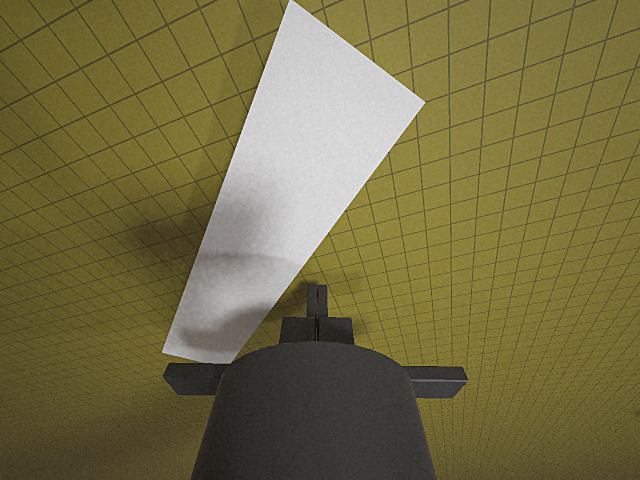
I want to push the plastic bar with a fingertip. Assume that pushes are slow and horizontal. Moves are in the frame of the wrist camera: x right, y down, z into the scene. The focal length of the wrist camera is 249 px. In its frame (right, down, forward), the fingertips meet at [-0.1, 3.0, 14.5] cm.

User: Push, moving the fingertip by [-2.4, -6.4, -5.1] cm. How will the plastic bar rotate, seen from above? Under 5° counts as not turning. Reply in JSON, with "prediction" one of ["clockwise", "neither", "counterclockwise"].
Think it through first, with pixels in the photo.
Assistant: The push goes from [317, 291] to [251, 149].
In the photo, it goes mostly up.
The center of mass is at [247, 260].
The push's line passes right of the center of mass.
Pushing up, right of the center of mass, turns it counterclockwise.
Answer: {"prediction": "counterclockwise"}

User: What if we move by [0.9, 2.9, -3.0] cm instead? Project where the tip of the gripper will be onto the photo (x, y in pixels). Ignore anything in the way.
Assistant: [335, 368]

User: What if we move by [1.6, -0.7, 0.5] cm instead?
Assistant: [343, 278]
